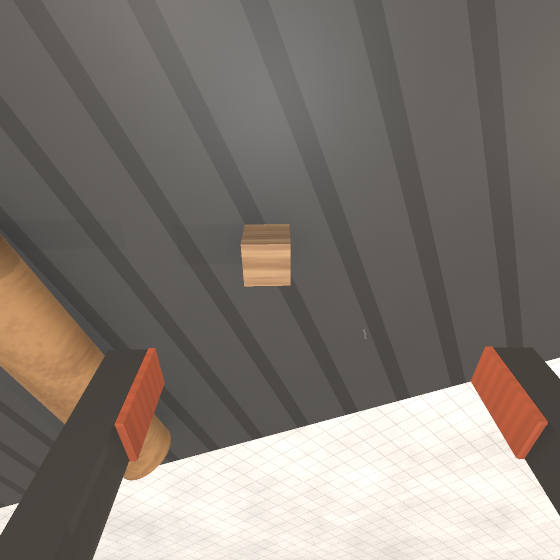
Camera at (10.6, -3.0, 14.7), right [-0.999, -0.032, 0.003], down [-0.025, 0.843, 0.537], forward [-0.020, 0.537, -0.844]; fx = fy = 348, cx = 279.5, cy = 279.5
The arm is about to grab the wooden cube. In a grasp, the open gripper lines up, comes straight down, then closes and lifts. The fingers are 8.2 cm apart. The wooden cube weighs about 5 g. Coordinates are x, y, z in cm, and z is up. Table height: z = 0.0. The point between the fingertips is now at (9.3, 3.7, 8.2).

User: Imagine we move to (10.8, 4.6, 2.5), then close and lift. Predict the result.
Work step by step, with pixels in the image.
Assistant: Open fingertips: (167, 275) and (366, 274)
Their height above the table: 2.5 cm
Way in: clear.
Between the pads: nothing. They close 0.5 cm short of it.
Answer: The fingers miss it, and close on air.

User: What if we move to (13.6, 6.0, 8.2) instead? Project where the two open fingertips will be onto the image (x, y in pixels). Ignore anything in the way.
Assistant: (26, 419) and (306, 417)

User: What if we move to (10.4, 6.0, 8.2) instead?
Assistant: (136, 419) and (415, 418)
